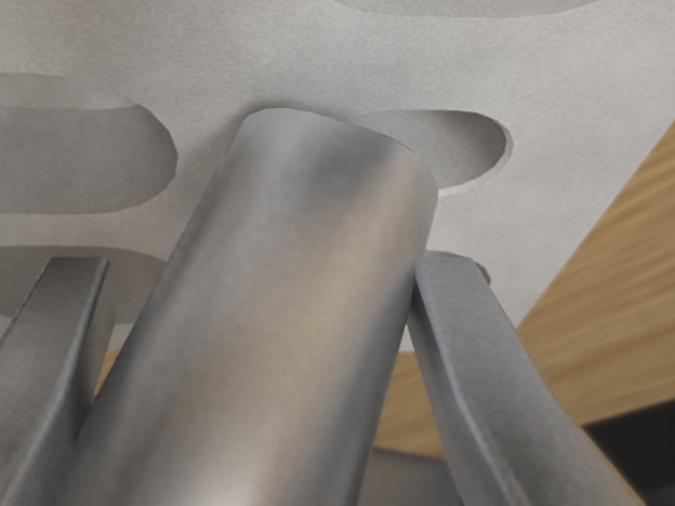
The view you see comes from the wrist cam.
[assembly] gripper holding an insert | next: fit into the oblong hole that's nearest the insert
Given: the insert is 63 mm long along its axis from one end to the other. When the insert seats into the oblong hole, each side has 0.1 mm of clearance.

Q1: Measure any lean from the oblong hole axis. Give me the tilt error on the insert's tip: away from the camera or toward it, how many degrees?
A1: Away from the camera, 5°

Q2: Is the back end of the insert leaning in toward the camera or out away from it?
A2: toward

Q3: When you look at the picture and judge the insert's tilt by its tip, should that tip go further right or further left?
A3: The tip should go further left.

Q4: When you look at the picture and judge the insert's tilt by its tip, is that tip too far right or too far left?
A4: The tip is too far right.

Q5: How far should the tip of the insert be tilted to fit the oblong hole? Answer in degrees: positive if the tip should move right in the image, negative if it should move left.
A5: -21°

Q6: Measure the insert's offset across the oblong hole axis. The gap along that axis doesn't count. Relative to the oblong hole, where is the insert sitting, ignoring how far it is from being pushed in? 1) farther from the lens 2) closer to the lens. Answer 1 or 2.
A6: 2

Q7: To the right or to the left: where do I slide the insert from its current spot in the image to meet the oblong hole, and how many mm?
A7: To the right, 13.4 mm

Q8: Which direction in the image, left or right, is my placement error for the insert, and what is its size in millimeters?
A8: Left, 13.4 mm
